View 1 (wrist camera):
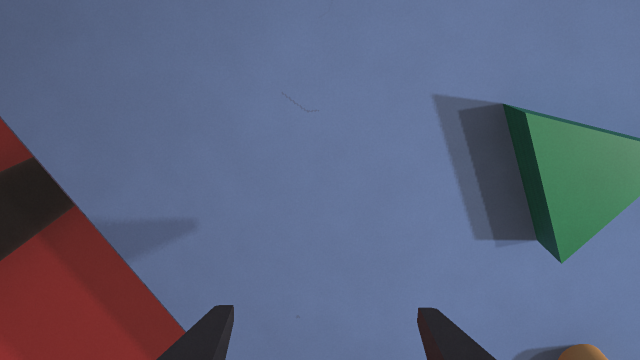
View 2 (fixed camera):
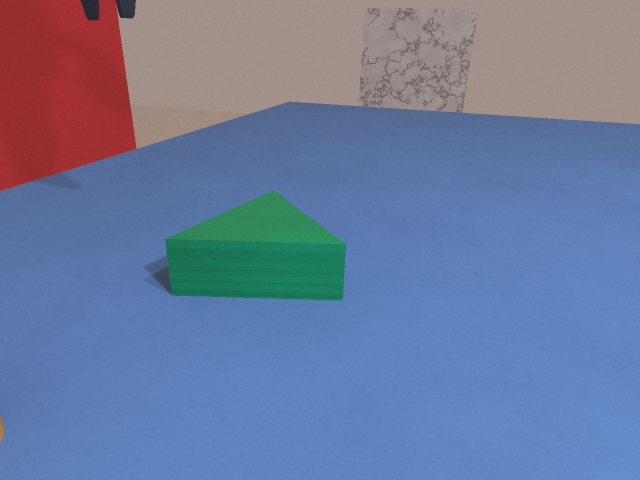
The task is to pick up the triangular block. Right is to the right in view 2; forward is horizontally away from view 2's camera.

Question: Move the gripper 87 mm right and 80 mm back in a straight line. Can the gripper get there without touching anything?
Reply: Yes.
